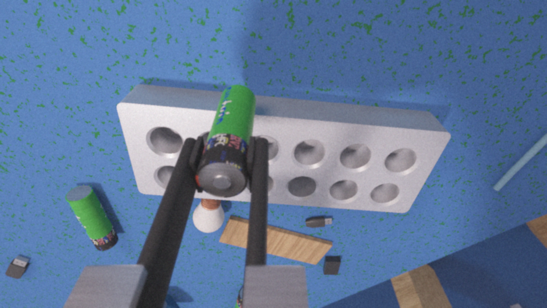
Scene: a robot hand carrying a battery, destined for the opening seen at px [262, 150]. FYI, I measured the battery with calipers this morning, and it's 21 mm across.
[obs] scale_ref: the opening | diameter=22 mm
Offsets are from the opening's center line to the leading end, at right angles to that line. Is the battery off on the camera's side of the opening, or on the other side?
the camera's side
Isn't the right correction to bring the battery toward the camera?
No
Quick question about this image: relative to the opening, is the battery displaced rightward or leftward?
It's displaced leftward.
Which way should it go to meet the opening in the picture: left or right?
Right
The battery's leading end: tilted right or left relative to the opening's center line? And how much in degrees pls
Left, 1 degree
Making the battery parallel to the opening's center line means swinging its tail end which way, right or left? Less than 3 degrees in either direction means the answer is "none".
none
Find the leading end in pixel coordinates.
(238, 100)
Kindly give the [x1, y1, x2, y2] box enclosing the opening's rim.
[246, 137, 278, 163]
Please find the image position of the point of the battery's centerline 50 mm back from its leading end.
(228, 150)
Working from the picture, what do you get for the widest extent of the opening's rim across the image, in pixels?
32 px
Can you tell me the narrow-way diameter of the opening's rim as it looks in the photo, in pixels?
26 px
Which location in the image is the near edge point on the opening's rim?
(264, 137)
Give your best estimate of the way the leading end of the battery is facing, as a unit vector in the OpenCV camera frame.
[0.00, -0.62, 0.79]
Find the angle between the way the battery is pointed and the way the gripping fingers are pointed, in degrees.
3 degrees
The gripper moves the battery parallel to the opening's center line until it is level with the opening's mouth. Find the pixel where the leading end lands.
(238, 100)
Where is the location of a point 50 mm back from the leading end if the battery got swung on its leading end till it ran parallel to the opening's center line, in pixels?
(227, 149)
